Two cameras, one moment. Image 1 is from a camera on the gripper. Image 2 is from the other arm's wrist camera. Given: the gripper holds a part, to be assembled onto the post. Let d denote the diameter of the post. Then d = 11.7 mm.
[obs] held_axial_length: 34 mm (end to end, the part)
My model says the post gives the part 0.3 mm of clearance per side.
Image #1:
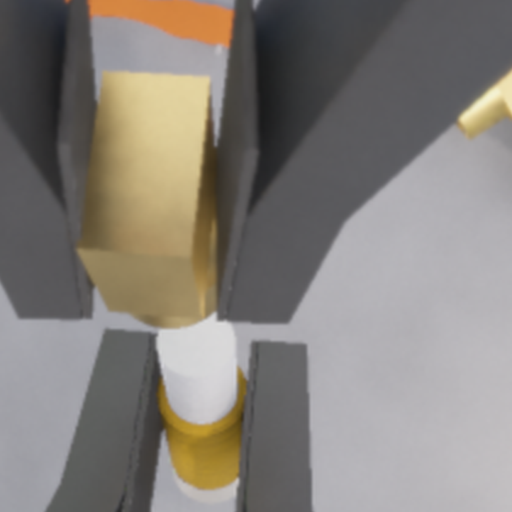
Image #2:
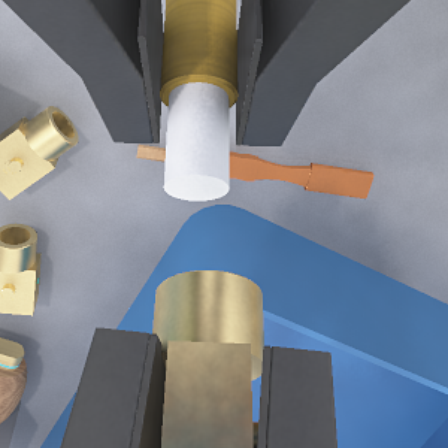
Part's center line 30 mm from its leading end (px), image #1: (149, 177)
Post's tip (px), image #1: (195, 341)

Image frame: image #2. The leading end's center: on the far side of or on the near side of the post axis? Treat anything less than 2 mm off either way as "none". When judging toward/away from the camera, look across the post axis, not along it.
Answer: Far side
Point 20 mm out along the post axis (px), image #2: (193, 304)
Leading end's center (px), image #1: (172, 267)

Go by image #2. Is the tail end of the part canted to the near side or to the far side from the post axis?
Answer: Near side

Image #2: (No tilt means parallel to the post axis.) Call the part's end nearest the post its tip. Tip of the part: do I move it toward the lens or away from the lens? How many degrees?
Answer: Toward the lens, 11.1°
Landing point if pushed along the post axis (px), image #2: (210, 194)
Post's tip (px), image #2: (196, 188)
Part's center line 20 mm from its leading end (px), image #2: (206, 428)
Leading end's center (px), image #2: (209, 294)
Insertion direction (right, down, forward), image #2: [0.01, -0.84, 0.53]
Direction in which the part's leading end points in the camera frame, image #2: [0.02, -0.73, 0.69]
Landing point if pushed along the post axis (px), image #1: (181, 325)

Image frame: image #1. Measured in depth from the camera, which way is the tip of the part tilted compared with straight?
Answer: Away from the camera

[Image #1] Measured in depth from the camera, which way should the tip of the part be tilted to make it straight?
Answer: Toward the camera
